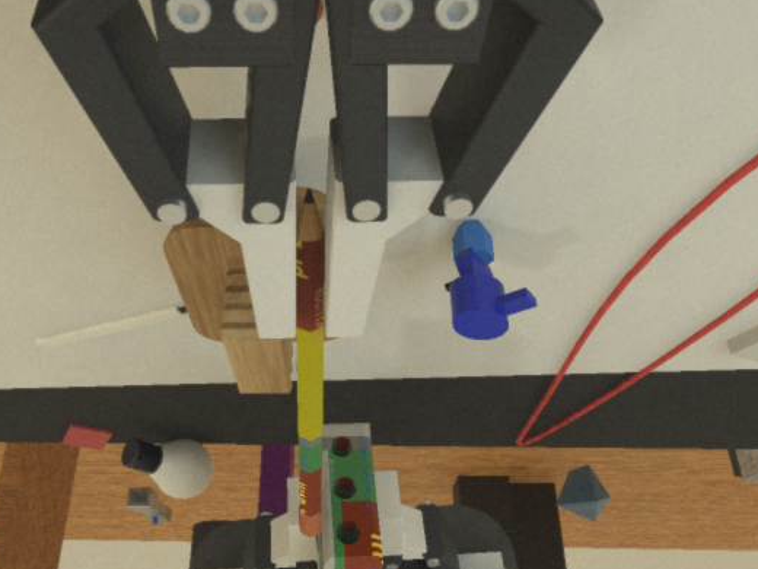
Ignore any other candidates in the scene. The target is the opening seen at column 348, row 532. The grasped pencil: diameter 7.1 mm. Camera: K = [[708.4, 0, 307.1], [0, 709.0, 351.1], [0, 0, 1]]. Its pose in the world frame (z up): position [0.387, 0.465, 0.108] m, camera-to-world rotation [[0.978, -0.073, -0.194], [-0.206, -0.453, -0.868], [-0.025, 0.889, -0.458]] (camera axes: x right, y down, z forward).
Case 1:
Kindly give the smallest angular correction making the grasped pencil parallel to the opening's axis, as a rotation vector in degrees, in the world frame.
[10, -2, -1]

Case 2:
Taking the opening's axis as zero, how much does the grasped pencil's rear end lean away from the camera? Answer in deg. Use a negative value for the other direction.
10.1

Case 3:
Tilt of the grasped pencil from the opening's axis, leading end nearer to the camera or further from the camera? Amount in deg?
10.1 degrees nearer
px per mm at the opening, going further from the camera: 3.1
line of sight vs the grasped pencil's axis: 30.6 degrees
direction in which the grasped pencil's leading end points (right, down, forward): [0.01, 0.70, 0.71]
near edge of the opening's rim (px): x=346, y=544

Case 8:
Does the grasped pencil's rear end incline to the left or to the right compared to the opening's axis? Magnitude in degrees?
2.4 degrees left

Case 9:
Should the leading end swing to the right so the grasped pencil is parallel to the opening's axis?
no

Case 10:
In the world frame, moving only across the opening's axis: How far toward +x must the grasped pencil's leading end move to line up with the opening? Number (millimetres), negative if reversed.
11.3

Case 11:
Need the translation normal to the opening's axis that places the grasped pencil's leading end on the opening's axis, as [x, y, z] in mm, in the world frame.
[11.3, -2.4, 0.7]
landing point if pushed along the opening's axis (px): x=310, y=529
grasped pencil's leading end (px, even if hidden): x=310, y=528
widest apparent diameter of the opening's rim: 25 px
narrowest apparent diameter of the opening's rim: 24 px

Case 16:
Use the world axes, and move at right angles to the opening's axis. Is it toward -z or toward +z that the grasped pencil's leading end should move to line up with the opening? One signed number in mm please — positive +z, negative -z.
0.7

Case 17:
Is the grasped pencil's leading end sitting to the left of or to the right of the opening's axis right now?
left
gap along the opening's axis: 0.6 mm

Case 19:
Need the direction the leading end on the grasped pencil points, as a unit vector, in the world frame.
[-0.18, -0.94, 0.30]
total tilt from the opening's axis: 10.4 degrees
